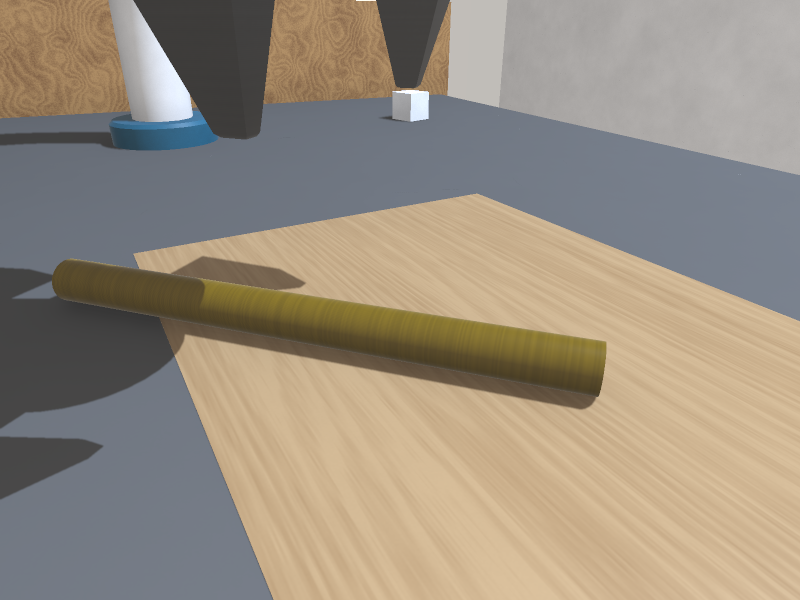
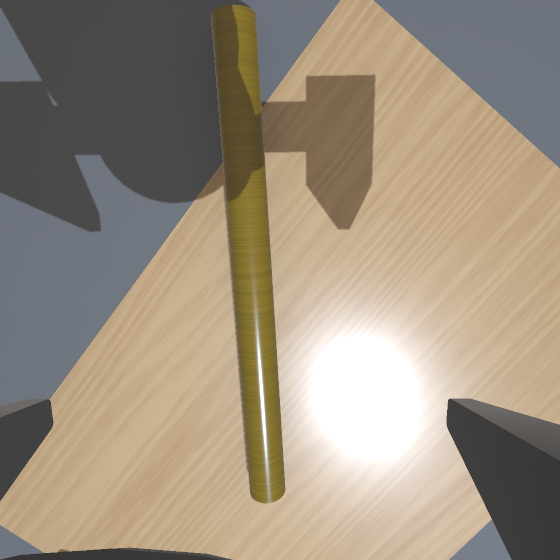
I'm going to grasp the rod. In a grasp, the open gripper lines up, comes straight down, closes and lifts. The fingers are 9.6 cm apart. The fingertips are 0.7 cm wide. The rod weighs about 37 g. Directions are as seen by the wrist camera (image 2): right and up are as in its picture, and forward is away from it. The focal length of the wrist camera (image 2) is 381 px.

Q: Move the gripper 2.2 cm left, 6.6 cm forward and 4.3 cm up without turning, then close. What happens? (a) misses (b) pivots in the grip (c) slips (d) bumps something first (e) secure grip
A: e

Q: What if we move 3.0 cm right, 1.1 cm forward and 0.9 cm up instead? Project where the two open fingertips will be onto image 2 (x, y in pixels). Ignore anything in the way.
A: [184, 366] and [540, 365]

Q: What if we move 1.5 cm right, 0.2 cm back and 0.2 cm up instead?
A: [110, 408] and [515, 407]
